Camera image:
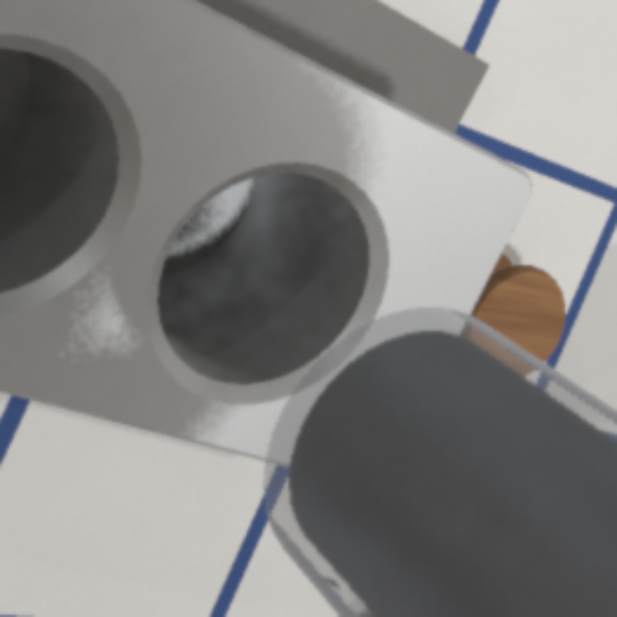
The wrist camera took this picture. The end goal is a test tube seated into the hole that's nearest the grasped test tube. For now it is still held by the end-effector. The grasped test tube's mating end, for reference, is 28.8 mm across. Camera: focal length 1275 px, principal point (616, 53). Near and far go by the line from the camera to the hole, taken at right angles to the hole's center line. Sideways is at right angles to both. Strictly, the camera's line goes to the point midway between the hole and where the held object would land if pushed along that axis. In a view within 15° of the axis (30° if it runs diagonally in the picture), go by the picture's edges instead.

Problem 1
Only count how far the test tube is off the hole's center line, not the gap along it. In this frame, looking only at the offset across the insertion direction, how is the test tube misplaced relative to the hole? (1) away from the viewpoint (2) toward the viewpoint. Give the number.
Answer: 2
